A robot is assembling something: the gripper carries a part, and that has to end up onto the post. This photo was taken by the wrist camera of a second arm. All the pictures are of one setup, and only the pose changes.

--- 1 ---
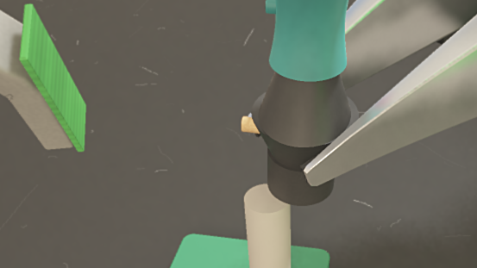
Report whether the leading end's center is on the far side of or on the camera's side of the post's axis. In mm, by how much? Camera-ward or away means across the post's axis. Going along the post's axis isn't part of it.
5.8 mm to the far side
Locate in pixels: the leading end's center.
[300, 183]
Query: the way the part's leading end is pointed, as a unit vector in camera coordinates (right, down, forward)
[0.01, 0.69, 0.73]
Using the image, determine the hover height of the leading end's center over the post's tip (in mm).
1.0

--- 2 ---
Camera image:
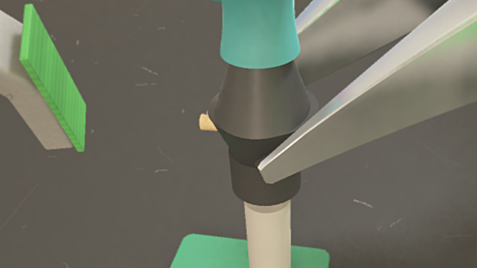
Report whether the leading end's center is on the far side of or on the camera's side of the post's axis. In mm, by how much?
0.0 mm
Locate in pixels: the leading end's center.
[266, 184]
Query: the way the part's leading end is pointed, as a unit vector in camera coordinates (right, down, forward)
[0.04, 0.73, 0.68]
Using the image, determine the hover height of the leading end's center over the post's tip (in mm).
5.5

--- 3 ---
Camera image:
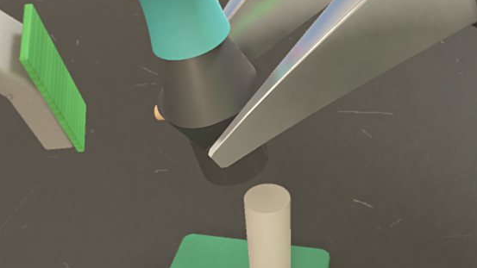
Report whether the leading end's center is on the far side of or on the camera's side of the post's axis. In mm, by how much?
5.9 mm to the far side
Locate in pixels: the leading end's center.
[235, 162]
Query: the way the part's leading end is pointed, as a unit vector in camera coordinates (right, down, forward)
[0.22, 0.64, 0.74]
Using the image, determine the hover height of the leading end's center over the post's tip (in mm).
10.5

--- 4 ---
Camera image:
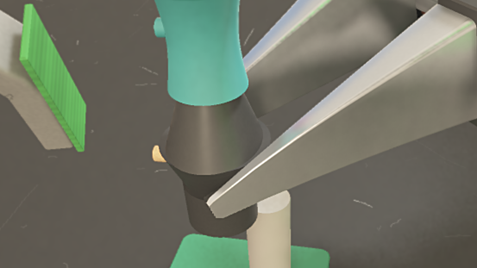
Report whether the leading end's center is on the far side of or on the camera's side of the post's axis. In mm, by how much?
6.4 mm to the camera's side
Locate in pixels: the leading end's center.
[223, 214]
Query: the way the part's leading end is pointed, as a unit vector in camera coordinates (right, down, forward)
[0.04, 0.73, 0.68]
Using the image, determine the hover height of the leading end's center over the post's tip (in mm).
0.1

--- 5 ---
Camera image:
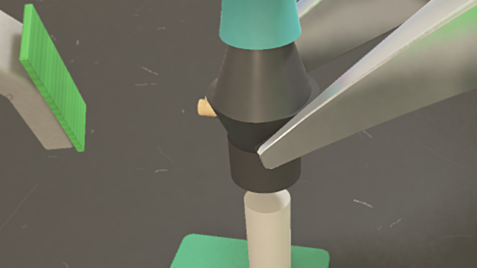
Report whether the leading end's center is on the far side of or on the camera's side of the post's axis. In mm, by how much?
0.0 mm
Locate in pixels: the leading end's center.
[265, 172]
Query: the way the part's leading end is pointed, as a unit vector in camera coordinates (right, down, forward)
[0.04, 0.74, 0.68]
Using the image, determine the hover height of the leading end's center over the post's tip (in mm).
10.2

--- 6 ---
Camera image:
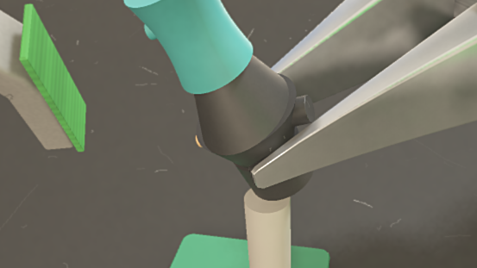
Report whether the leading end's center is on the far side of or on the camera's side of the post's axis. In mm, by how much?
2.9 mm to the far side
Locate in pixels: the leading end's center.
[282, 174]
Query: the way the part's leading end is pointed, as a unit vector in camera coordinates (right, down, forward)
[0.41, 0.56, 0.71]
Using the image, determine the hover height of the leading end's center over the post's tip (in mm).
7.1

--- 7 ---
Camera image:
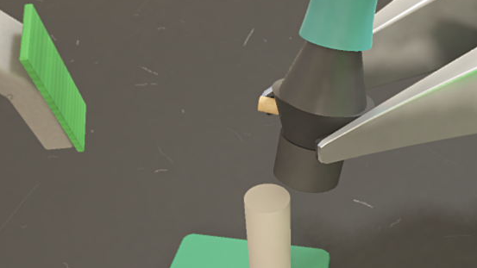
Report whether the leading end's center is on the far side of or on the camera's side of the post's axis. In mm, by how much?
7.5 mm to the far side
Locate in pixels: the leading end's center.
[305, 176]
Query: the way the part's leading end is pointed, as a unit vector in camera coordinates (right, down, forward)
[-0.14, 0.82, 0.55]
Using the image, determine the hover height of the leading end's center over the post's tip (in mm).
2.6

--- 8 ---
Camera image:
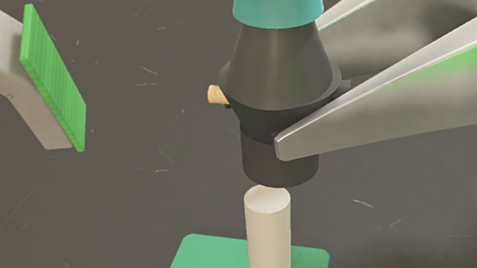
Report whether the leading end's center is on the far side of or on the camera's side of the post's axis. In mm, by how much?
9.0 mm to the camera's side
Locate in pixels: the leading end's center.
[280, 165]
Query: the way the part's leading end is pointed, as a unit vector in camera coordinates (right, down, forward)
[0.04, 0.73, 0.68]
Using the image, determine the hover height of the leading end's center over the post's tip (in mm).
19.2
